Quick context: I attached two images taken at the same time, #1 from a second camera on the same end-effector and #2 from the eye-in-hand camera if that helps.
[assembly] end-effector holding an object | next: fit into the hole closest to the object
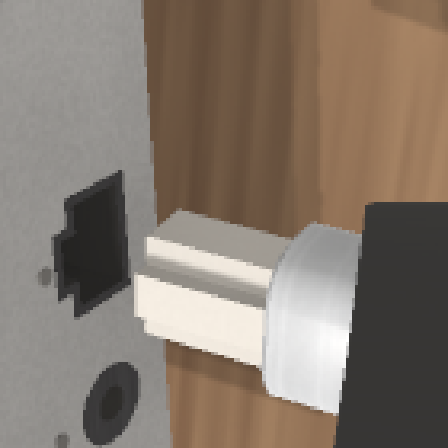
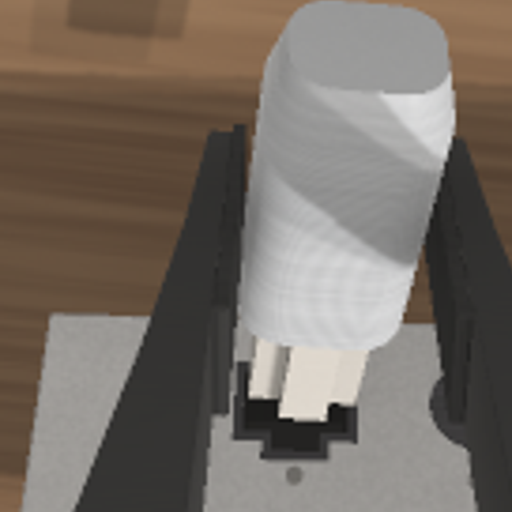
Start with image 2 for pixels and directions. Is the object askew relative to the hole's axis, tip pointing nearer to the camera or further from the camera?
nearer
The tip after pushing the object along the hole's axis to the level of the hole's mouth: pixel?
(300, 407)
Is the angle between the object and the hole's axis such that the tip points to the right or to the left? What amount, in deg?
left, 5.2°
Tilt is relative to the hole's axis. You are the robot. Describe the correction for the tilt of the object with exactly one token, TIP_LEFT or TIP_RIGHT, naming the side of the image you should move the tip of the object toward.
TIP_RIGHT
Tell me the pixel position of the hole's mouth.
(296, 401)
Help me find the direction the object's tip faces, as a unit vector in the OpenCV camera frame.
[-0.11, 0.75, 0.65]
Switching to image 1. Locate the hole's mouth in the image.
(98, 244)
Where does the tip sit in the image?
(160, 270)
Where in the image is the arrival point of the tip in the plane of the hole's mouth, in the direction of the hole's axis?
(94, 251)
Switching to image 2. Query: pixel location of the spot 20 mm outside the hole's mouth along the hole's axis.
(298, 324)
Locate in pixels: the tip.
(301, 375)
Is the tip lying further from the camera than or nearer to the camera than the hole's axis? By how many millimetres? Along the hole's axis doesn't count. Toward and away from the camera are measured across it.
nearer, 0.7 mm
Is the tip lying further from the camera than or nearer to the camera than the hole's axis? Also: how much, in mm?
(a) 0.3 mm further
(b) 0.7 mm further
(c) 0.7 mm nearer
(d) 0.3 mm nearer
c
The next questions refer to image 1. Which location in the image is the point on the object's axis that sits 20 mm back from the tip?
(334, 319)
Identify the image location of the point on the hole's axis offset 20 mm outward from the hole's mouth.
(249, 287)
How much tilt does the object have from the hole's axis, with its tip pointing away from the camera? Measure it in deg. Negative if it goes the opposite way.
-10.4
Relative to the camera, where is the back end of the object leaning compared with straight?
Away from the camera
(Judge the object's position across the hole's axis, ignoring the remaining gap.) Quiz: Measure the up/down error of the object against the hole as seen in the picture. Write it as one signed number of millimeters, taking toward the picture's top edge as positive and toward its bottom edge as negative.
-0.8 mm
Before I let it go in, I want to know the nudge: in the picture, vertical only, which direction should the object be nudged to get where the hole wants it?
Up
